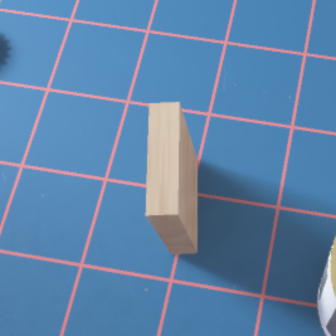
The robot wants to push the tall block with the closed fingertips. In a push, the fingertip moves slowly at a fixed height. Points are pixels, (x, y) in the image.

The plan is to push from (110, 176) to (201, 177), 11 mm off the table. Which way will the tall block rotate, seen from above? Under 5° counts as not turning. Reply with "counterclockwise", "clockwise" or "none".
clockwise
